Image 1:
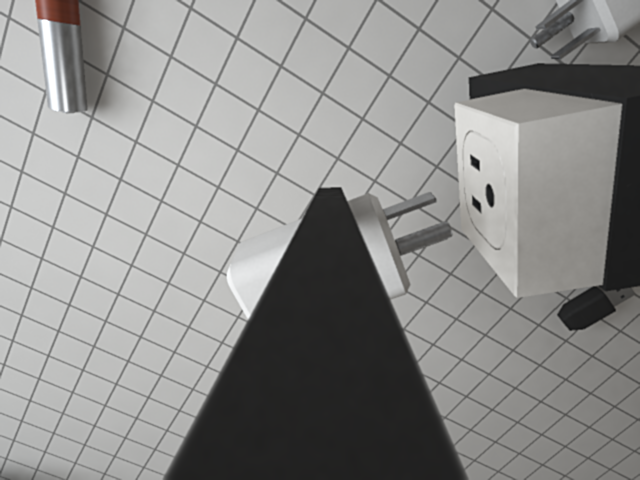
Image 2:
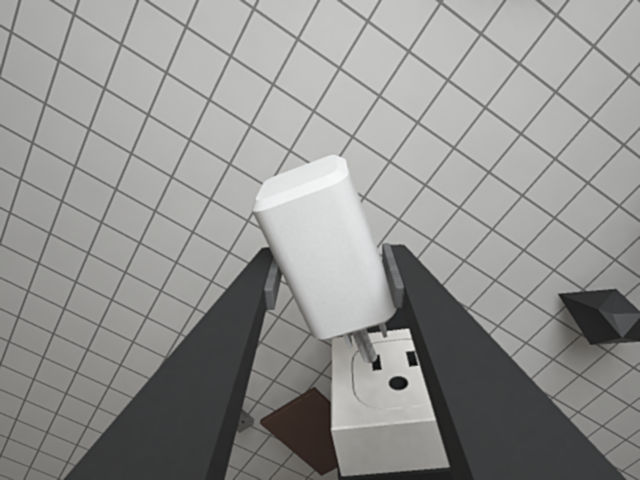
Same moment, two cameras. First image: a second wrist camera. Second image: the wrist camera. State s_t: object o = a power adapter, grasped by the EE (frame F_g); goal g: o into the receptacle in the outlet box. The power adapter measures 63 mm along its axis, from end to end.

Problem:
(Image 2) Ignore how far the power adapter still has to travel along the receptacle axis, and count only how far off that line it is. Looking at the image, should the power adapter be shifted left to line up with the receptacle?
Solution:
No
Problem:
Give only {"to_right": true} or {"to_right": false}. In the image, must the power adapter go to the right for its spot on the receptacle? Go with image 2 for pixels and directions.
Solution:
{"to_right": true}
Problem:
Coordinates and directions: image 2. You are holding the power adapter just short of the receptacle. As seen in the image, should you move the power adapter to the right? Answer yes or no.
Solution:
Yes
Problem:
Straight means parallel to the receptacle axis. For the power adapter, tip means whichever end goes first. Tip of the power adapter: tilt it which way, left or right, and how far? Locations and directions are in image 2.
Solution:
11° to the left
